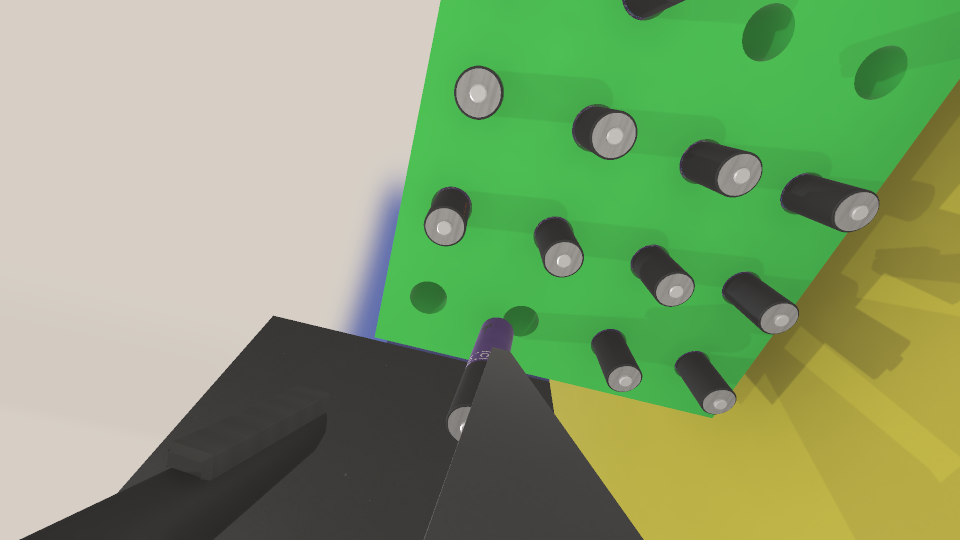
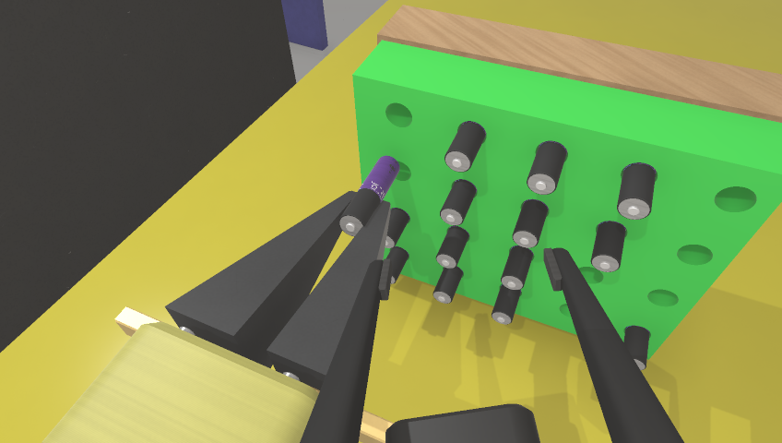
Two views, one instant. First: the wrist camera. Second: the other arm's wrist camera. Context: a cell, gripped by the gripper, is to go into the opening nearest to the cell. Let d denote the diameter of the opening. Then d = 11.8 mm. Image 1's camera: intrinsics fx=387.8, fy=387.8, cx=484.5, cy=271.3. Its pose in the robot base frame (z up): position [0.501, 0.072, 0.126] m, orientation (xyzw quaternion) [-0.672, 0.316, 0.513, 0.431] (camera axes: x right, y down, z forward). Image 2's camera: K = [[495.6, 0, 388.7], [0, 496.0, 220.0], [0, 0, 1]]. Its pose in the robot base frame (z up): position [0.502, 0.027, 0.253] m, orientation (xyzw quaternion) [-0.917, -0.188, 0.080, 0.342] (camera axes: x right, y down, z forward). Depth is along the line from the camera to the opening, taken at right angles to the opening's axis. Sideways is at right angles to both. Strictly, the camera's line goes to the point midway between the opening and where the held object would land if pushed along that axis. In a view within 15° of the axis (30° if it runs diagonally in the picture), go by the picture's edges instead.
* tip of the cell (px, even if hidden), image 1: (497, 332)
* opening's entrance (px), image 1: (520, 321)
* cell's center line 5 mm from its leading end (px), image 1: (495, 339)
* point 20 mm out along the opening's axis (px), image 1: (525, 360)
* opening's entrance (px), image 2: (399, 171)
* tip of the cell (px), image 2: (388, 165)
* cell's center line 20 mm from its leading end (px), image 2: (373, 190)
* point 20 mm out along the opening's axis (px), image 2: (381, 200)
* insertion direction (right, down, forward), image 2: [0.40, -0.70, 0.60]
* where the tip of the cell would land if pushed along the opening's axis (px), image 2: (393, 157)
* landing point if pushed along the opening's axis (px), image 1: (497, 322)
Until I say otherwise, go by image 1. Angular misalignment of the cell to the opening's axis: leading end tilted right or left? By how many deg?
8° right
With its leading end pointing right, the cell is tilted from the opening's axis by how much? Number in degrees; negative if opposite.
8
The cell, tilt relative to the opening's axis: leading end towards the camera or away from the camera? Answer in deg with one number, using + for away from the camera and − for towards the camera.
8
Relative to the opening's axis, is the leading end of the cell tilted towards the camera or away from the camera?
away
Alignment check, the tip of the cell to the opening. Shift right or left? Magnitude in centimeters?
0.77 cm right
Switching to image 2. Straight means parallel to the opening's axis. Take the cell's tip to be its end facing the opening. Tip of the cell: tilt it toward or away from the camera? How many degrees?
Toward, 11°
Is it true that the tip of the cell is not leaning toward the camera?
Yes
